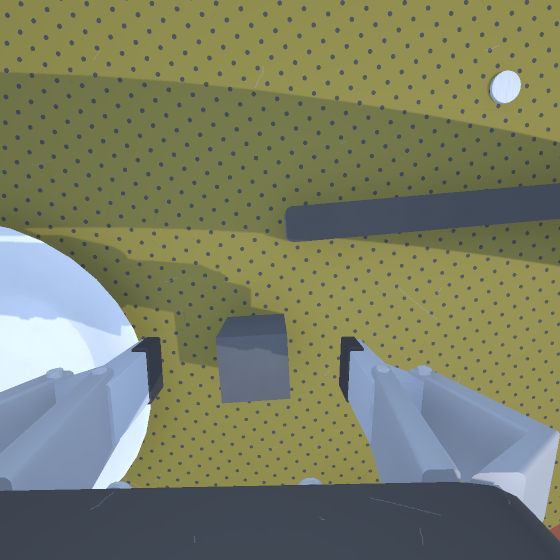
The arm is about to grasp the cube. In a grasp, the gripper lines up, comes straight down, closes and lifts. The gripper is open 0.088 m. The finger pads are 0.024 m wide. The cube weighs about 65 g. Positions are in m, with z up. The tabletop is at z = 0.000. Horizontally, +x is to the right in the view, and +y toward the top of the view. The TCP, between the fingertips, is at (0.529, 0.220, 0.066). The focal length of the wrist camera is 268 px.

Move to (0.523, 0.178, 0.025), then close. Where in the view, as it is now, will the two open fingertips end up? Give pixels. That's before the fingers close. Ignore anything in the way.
(181, 393) and (313, 391)

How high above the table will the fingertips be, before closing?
0.025 m

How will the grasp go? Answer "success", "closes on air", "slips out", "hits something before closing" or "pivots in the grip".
success

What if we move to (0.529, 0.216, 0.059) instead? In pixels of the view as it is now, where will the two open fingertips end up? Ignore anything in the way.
(168, 363) and (336, 362)

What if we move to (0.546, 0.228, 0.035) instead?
(211, 325) and (355, 325)

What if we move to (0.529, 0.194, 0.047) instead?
(178, 390) and (330, 388)

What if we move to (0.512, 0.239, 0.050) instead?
(140, 315) and (303, 315)

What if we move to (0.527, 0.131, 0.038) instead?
(186, 473) and (322, 470)

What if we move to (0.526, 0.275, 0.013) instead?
(185, 246) and (319, 246)

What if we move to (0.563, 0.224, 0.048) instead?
(236, 340) and (392, 339)

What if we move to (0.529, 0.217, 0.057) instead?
(169, 359) and (335, 358)
